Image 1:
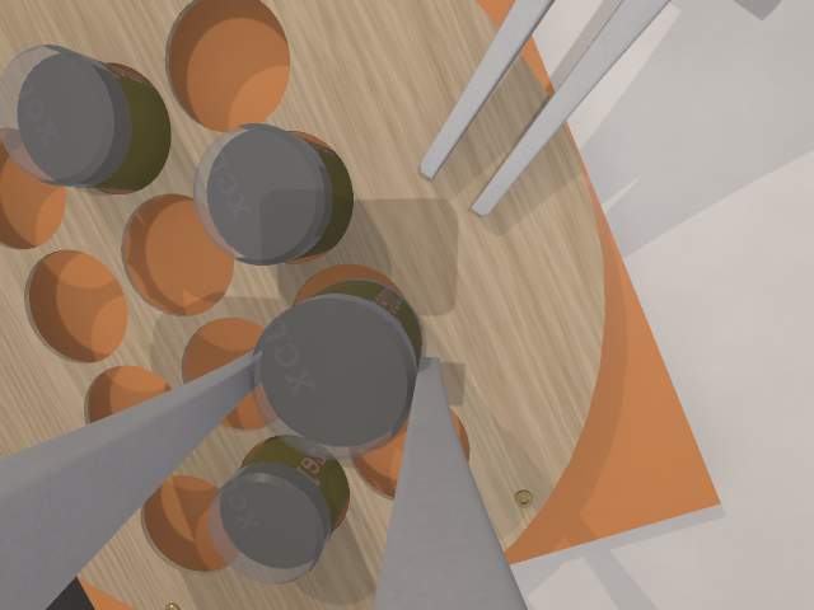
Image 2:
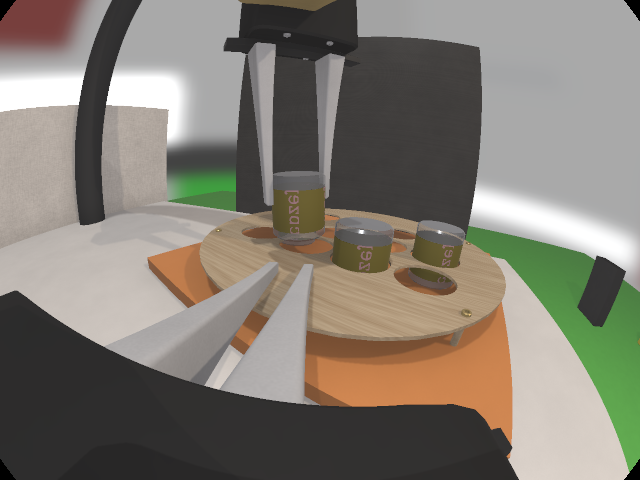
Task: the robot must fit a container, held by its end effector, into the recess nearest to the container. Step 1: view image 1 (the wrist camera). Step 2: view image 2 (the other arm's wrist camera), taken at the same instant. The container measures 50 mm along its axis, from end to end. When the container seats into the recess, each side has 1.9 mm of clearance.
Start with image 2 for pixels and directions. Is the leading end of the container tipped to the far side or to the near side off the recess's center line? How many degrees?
4° to the far side

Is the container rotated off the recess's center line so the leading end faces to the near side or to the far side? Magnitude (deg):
4° to the far side

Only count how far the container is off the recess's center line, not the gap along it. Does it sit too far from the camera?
No.

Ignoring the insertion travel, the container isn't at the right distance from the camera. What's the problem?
It's too close to the camera.

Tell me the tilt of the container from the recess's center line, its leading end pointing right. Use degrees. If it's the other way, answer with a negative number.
4

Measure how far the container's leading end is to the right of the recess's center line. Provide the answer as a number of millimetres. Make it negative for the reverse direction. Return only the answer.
-7

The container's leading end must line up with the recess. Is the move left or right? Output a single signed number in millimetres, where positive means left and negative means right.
-7
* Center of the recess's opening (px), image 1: [350, 326]
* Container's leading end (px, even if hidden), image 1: [361, 338]
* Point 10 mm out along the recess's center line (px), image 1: [343, 333]
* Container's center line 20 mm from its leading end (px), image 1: [351, 353]
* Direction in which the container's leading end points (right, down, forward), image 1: [0.07, -0.16, 0.99]
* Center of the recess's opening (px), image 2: [306, 243]
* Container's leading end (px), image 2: [299, 232]
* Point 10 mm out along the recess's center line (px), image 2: [307, 232]
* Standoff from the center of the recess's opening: 10 mm
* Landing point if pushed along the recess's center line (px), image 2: [298, 243]
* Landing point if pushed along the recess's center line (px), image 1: [367, 332]
